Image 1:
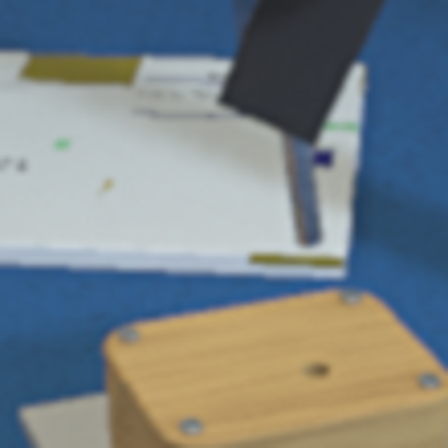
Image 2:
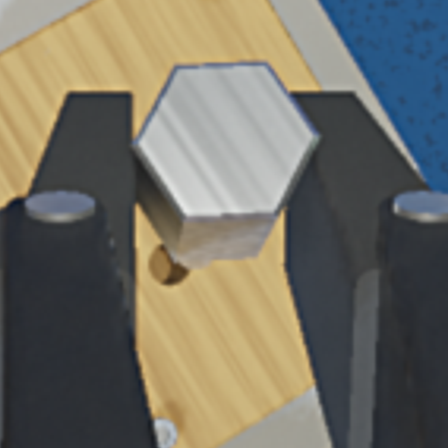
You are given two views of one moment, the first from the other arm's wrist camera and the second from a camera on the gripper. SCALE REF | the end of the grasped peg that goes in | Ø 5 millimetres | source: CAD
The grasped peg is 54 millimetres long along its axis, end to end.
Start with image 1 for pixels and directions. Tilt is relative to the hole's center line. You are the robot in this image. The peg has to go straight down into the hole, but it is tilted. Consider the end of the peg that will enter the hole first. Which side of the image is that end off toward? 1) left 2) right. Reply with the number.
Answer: 2
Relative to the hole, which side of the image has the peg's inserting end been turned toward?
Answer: Right
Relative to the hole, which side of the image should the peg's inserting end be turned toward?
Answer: Left
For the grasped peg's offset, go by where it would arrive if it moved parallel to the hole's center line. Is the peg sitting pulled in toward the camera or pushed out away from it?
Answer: Pulled in toward the camera, 1.8 mm.
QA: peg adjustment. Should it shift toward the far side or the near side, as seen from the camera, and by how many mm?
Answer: Far side, 1.8 mm
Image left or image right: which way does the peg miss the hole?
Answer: Image left
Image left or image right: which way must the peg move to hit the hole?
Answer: Image right
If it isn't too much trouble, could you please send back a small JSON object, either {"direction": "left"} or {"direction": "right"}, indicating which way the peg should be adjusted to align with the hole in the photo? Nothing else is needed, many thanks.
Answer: {"direction": "right"}
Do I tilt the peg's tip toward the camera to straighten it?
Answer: Yes.
